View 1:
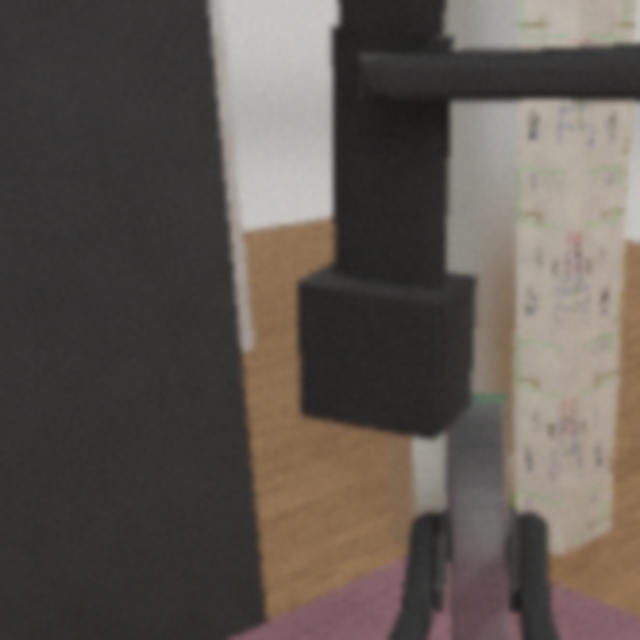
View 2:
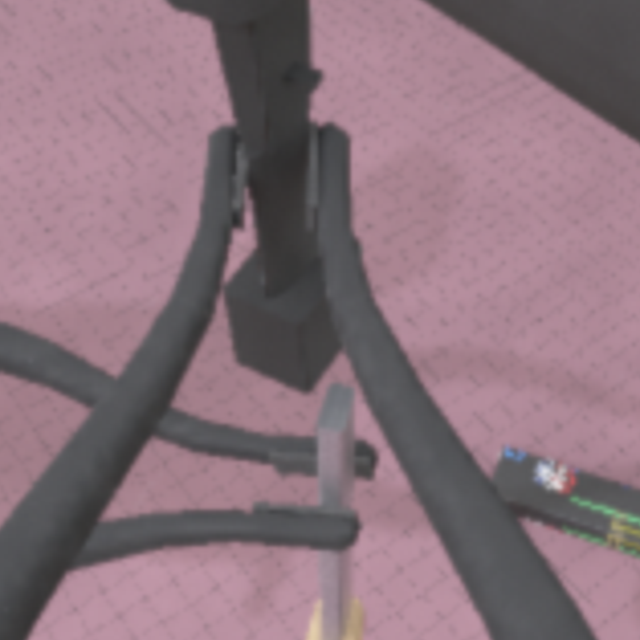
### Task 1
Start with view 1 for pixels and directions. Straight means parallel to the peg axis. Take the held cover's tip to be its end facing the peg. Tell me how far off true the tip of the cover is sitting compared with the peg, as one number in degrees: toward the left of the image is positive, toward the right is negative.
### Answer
3°
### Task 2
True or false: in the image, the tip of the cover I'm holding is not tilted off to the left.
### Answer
False
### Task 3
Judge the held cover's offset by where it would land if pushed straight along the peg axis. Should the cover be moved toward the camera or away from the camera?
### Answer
away from the camera
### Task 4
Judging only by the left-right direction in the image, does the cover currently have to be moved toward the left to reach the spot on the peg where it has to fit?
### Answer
No
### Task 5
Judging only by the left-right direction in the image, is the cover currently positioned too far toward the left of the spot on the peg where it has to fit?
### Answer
Yes
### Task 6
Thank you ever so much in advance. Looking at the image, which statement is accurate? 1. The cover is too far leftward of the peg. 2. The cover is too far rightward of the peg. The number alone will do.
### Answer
1
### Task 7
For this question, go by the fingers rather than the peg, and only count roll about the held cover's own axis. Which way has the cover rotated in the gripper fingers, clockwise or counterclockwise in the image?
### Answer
Clockwise
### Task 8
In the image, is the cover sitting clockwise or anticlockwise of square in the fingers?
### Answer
clockwise
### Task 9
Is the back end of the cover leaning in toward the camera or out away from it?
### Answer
toward
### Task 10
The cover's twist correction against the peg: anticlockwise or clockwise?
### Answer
The twist correction is anticlockwise.
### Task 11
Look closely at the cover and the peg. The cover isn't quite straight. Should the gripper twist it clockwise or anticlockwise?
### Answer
anticlockwise
